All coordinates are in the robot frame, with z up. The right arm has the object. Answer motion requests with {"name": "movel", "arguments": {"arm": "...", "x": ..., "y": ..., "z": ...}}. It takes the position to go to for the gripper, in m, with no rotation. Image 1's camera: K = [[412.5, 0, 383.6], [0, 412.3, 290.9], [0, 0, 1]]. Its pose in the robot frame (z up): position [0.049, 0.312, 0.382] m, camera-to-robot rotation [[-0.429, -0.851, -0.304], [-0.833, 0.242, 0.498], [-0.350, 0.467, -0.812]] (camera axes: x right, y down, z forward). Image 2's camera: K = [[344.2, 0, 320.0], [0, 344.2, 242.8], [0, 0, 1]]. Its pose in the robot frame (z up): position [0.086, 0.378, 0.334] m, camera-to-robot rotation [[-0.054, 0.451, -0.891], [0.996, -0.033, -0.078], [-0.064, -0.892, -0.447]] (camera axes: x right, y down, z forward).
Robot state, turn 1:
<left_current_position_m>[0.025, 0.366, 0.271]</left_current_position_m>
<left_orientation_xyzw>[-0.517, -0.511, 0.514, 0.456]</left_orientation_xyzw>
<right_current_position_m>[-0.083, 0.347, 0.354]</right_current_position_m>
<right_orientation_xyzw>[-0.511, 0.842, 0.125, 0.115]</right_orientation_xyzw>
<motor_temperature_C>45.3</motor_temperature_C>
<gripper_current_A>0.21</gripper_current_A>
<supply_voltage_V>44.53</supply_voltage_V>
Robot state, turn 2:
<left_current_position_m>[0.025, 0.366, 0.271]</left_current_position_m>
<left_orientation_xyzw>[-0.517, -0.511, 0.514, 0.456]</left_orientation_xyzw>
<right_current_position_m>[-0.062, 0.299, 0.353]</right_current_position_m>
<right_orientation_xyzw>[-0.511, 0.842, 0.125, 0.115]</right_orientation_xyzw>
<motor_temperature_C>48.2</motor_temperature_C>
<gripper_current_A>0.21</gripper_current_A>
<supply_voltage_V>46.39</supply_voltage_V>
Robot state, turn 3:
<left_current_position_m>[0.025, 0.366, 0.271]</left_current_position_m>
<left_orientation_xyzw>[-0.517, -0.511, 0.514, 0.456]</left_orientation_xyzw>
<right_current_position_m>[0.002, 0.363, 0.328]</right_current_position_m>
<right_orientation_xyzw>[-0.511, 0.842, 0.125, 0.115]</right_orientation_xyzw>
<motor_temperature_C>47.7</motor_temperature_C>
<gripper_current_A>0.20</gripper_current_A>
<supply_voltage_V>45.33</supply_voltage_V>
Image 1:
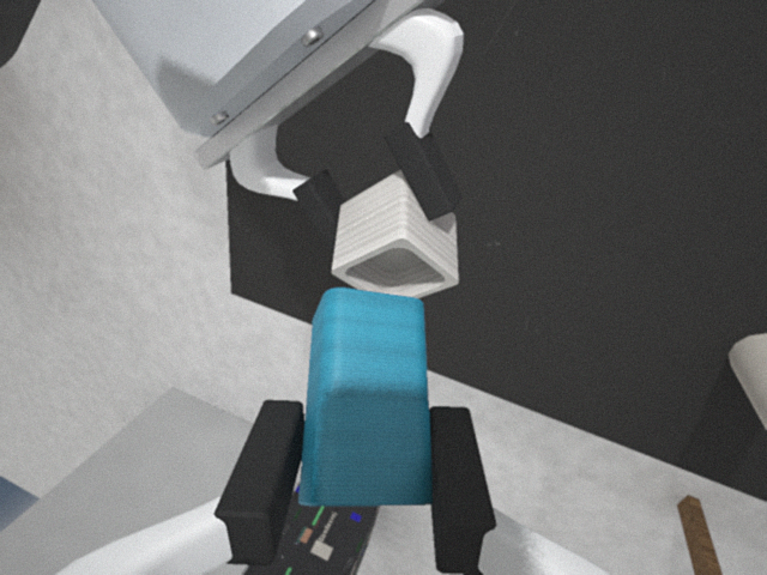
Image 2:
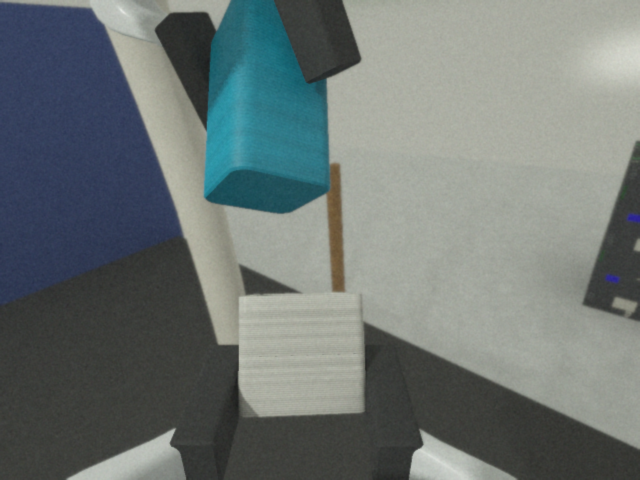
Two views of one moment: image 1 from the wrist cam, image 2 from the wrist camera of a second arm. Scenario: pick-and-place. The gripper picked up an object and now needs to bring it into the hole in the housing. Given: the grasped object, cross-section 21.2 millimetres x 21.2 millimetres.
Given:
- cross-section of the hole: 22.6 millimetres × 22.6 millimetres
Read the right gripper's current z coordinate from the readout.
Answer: 0.328
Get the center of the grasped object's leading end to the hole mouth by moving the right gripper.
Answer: {"name": "movel", "arguments": {"arm": "right", "x": -0.002, "y": 0.368, "z": 0.301}}
